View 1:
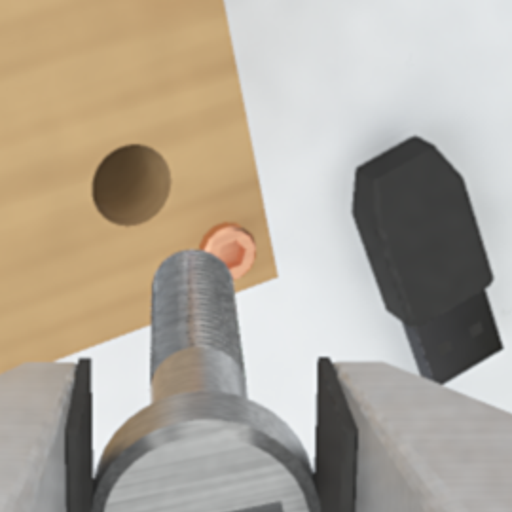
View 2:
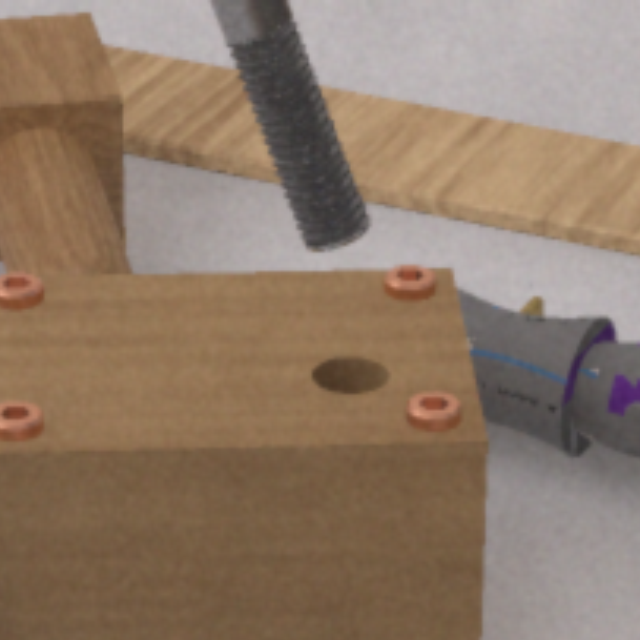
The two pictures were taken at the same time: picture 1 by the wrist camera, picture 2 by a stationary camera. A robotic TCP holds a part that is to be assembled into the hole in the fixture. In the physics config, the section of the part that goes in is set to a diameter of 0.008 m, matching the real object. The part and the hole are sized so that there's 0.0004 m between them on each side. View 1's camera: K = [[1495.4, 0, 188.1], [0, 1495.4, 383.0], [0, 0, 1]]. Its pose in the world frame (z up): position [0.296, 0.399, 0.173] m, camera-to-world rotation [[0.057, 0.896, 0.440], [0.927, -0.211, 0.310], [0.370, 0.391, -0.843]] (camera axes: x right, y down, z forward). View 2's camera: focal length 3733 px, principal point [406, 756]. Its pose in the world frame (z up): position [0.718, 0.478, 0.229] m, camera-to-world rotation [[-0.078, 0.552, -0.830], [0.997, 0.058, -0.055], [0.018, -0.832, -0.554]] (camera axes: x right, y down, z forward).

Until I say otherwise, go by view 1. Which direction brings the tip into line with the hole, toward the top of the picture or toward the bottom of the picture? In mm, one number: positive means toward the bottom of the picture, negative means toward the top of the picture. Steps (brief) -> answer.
Tip at [192, 287], hole at [131, 185]
Gap along the axis ≈ 19.2 mm
Pushed straight in, it lands at [124, 225]
Its miss has a component of 39.0 px toward the bottom of the picture
Scale that way ≈ 9.15 px/mm
Offset = 39.0 / 9.15 = 4.3 mm
=> -4.3
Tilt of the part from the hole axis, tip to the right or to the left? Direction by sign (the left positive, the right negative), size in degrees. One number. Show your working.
Tip at [192, 287]
30 mm back along its center line: [200, 419]
If it were straight, that would be at [337, 417]
The difference has a component of 128.6 px to the left
At about 12.07 px/mm, that's 128.6 / 12.07 = 10.7 mm
Its back end leans asin(10.7 / 30) = 21° that way, so its tip points to the right
=> -21
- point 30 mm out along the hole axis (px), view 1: [248, 281]
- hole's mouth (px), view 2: [350, 375]
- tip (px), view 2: [338, 236]
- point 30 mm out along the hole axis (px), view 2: [353, 129]
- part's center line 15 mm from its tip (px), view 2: [291, 111]
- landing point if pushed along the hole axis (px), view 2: [337, 392]
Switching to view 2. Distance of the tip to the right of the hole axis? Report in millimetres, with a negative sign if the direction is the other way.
-1.5
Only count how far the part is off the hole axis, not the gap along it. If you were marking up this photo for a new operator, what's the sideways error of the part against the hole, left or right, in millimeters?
Left, 1.5 mm
